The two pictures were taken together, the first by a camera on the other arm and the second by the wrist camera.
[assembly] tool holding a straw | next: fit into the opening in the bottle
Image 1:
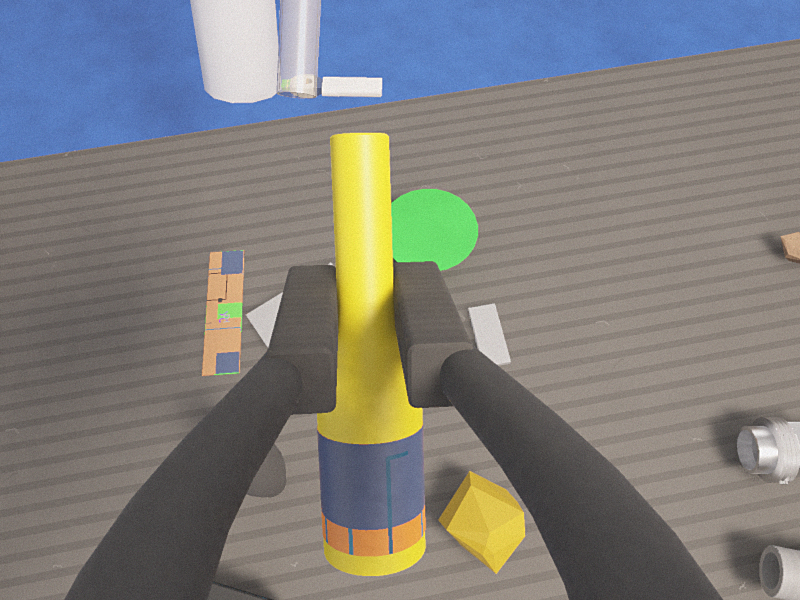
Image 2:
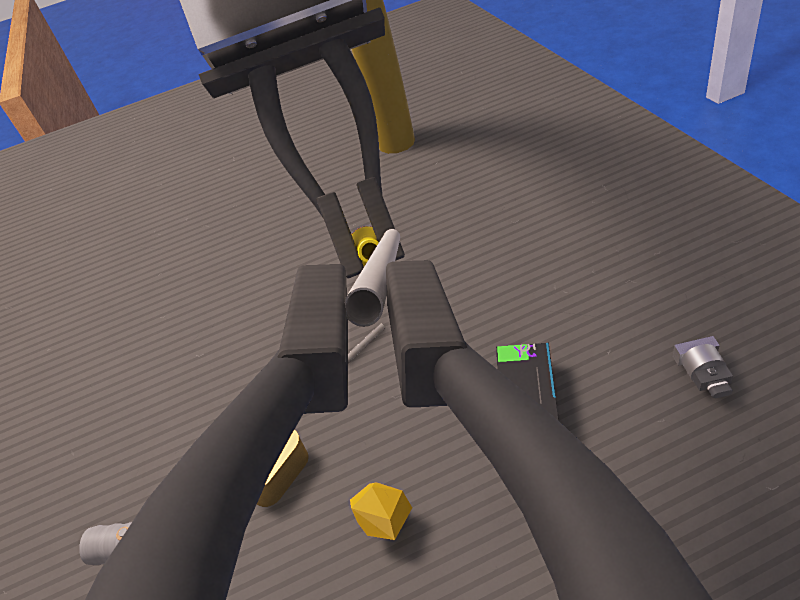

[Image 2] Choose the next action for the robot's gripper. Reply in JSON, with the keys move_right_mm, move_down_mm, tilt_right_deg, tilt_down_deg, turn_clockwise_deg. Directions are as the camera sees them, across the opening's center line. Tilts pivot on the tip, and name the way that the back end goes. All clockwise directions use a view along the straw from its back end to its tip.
{"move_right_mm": -9.0, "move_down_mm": 6.1, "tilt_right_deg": 5, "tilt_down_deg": -3, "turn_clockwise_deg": 0}
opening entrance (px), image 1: (359, 135)
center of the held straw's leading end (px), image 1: (296, 95)
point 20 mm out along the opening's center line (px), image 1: (354, 16)
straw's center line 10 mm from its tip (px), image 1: (299, 34)
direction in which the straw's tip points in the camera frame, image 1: [-0.07, 0.99, 0.15]
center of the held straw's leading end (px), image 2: (392, 237)
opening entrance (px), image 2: (370, 251)
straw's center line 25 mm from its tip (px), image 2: (390, 242)
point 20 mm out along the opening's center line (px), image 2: (371, 253)
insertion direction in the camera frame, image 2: [-0.07, -0.12, 0.99]
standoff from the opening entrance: 7 mm
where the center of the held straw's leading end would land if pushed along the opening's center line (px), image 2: (391, 236)
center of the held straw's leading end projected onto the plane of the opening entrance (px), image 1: (298, 135)
